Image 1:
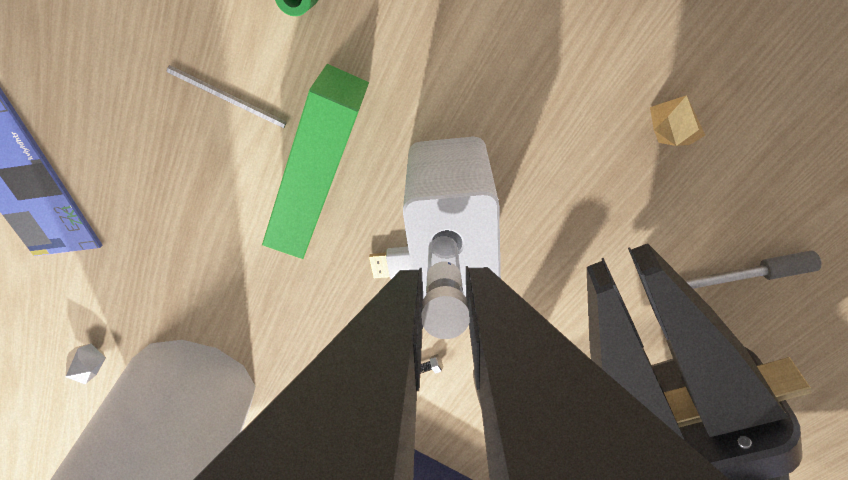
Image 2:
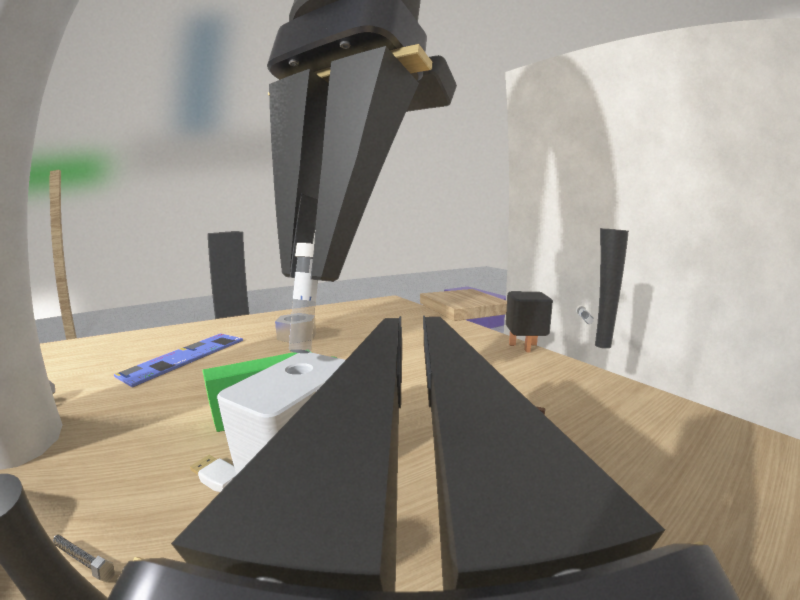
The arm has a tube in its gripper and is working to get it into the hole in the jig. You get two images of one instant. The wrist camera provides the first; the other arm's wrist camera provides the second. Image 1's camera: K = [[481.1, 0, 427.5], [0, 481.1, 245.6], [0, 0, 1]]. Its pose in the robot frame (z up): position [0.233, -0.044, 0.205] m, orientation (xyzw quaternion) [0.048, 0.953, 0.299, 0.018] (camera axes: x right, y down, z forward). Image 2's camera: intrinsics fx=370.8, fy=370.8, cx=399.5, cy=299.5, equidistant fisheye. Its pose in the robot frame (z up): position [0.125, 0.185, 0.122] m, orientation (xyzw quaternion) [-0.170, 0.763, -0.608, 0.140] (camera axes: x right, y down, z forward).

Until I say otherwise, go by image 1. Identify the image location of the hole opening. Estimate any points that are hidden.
(446, 244)

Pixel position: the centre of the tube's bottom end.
(443, 248)

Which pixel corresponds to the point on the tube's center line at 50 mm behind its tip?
(445, 316)

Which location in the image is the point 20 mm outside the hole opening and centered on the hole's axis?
(448, 276)

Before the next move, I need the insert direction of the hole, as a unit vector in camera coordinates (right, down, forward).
[0.01, -0.57, 0.82]

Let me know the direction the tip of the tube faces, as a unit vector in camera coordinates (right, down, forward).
[0.02, -0.36, 0.93]

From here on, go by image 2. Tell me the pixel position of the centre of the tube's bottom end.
(299, 351)

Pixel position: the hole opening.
(298, 368)

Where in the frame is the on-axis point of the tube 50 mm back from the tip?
(310, 247)

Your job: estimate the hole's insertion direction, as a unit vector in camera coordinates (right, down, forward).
[0.01, 0.97, 0.22]

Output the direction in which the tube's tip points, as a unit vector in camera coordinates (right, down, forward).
[-0.11, 0.99, 0.01]

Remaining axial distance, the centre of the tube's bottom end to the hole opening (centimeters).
0.8 cm

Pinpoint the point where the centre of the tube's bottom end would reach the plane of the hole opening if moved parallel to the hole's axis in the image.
(301, 365)

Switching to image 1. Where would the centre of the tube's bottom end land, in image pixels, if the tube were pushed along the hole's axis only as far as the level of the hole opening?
(442, 237)

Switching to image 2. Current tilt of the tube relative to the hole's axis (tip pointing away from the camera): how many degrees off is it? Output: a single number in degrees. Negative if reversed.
-10

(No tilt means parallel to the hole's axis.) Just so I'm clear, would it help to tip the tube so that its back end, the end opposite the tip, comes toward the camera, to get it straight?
Yes

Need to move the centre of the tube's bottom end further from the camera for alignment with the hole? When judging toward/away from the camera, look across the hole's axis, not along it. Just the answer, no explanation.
No

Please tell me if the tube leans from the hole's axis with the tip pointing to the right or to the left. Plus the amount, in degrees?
Left, 10 degrees

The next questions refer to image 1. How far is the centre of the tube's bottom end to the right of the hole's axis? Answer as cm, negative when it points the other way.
-0.2

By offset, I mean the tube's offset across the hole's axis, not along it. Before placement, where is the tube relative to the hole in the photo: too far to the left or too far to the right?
It's too far to the left.
